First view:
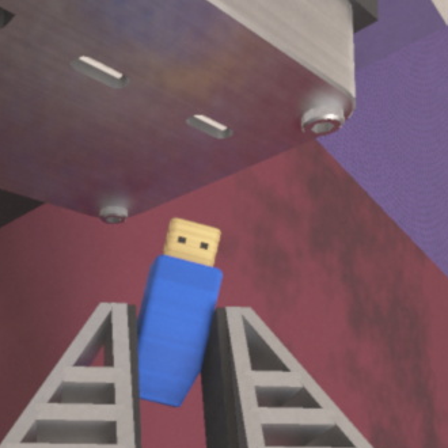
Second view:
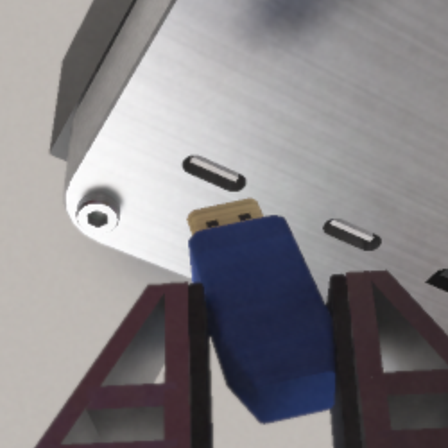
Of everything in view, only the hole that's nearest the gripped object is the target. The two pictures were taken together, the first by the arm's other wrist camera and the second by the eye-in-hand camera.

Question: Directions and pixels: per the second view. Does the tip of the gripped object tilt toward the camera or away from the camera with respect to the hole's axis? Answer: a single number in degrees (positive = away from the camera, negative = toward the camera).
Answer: +3.9
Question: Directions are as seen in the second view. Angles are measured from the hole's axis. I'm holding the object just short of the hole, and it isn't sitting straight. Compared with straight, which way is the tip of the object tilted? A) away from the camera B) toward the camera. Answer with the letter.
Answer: A
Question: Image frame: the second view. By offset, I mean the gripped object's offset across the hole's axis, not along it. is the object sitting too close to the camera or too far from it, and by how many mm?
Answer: too close to the camera, 5.6 mm
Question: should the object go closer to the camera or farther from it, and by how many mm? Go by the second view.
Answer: farther from the camera, 5.6 mm
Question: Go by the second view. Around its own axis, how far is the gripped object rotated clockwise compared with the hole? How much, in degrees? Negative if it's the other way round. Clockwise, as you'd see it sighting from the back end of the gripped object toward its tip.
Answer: -33.8
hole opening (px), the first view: (210, 127)
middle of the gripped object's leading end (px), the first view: (195, 225)
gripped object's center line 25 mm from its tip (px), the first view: (160, 376)
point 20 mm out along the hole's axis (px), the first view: (211, 254)
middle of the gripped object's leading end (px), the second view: (222, 211)
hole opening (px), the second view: (214, 173)
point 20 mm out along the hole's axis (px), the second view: (217, 288)
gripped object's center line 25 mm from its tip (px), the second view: (283, 367)
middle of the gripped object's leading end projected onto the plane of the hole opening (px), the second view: (219, 136)
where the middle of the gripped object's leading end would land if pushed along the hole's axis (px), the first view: (195, 144)
